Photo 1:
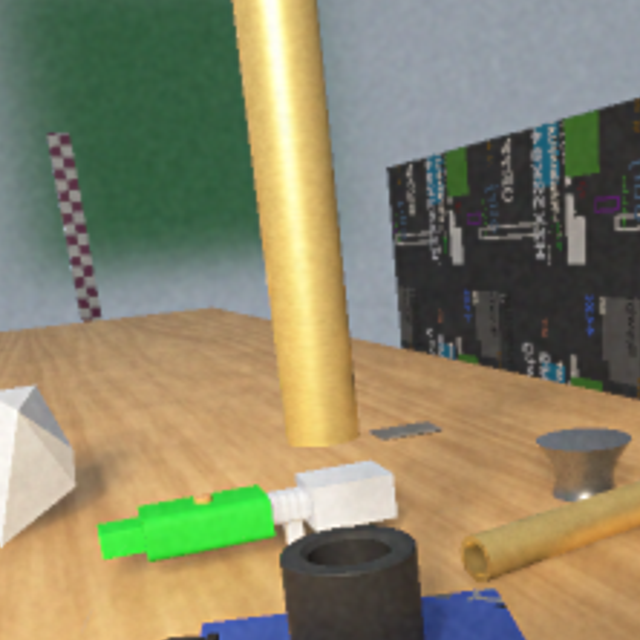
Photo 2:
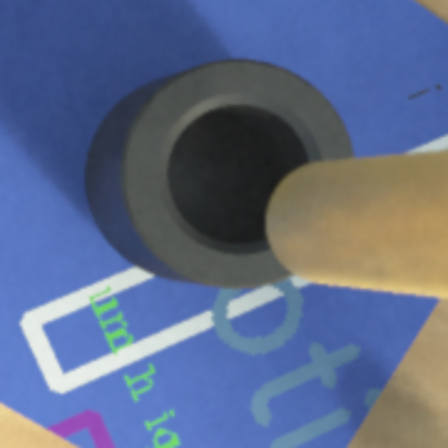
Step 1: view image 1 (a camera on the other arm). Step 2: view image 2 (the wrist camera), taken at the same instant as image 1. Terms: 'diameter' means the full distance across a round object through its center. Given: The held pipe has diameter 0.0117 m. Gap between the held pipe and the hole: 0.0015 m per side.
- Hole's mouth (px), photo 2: (242, 173)
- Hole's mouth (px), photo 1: (348, 547)

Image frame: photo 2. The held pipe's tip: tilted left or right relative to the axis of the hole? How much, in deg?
0°

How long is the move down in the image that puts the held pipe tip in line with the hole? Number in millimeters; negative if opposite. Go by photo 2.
-5.0
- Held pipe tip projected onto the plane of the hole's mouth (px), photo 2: (277, 221)

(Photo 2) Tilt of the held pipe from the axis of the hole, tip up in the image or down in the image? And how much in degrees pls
0°
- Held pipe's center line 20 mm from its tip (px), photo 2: (386, 222)
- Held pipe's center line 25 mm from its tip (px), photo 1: (305, 277)
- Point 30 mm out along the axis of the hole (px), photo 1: (329, 375)
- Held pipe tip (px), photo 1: (323, 438)
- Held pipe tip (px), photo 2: (328, 222)
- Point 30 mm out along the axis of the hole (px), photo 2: (313, 167)
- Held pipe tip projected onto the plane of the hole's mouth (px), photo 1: (337, 561)
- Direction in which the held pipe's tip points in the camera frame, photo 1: [0.09, 0.96, 0.28]

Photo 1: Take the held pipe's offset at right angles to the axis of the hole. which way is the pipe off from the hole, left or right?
left

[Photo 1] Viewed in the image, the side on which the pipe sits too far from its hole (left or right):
Left
